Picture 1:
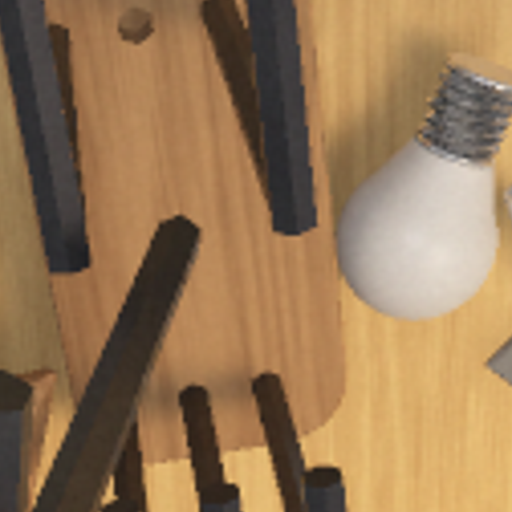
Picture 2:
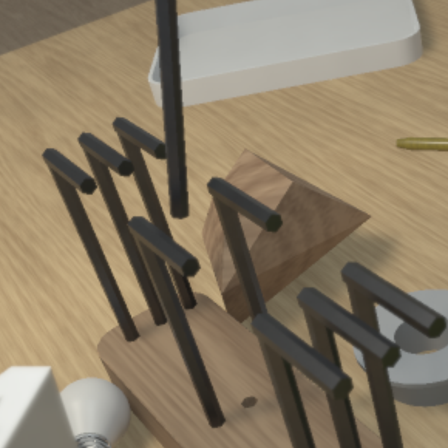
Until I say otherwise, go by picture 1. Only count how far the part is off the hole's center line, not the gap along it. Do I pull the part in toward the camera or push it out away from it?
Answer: Pull it in toward the camera, 3.3 mm.
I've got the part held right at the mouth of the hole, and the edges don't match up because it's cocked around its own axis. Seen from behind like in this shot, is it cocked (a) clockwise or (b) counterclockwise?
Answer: a
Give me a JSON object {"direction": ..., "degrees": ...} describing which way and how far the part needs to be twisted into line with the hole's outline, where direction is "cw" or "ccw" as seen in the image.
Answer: {"direction": "ccw", "degrees": 14}
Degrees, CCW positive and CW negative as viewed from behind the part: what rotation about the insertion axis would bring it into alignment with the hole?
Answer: 14°
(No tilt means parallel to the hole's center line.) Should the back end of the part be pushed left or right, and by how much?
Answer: Right, 16°
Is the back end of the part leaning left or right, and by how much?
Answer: Left, 16°
